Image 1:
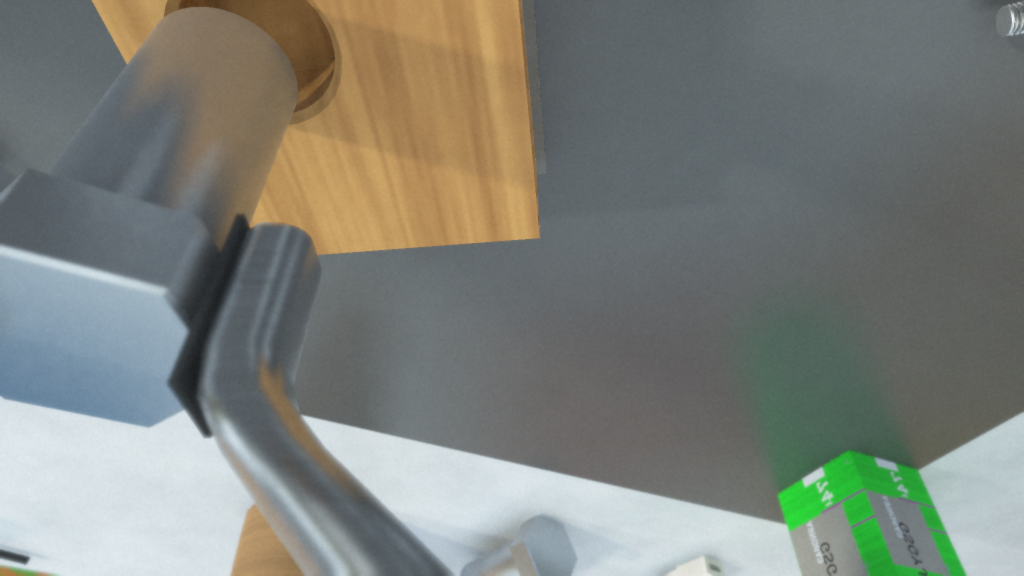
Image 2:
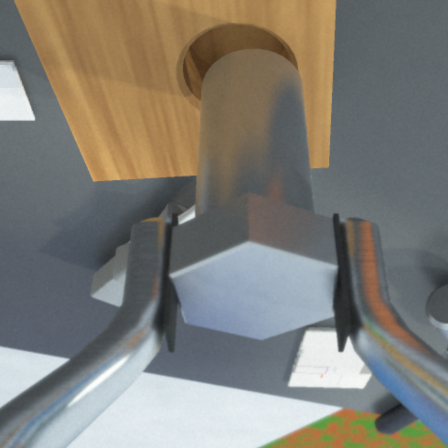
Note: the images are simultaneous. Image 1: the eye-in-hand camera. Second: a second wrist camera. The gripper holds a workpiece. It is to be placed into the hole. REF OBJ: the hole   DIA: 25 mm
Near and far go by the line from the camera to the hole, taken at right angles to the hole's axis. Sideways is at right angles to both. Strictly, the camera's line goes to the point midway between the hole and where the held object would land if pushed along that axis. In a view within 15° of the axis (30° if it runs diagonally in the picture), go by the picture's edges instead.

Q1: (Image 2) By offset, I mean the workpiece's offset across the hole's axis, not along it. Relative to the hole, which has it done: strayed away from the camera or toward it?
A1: toward

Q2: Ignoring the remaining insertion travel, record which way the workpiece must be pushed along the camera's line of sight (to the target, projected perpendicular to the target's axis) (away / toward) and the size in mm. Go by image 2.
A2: Away, 1 mm

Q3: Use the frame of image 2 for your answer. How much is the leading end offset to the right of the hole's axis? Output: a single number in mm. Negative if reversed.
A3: 3

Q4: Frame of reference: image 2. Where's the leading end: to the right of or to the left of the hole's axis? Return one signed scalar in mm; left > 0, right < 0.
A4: -3

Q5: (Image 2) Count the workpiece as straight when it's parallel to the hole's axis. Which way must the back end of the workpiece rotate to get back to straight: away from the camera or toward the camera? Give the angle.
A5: Away from the camera, 2°

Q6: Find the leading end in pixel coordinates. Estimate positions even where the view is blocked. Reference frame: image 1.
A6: (228, 70)

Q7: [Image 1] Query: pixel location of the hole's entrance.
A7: (255, 52)

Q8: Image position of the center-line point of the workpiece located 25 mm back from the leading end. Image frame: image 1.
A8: (175, 168)

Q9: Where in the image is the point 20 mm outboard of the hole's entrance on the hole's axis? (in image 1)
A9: (218, 120)

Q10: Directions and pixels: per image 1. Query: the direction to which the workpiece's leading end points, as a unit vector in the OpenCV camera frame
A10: [0.00, -0.74, 0.67]

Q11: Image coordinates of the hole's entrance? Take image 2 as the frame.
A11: (237, 76)

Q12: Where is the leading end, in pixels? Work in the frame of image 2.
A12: (252, 86)

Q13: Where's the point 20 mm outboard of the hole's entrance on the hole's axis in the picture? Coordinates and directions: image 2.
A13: (236, 139)

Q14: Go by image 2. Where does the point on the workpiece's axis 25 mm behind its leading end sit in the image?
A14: (253, 168)

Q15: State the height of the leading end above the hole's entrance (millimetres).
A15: 4

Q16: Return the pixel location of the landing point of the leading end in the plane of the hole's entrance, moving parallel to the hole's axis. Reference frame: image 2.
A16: (252, 73)

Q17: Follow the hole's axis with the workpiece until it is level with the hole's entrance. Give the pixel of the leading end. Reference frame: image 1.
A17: (235, 56)

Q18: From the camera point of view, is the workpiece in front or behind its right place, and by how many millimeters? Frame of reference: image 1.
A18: Behind, 3 mm

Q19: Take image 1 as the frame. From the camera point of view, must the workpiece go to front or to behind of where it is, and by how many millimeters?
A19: To front, 3 mm
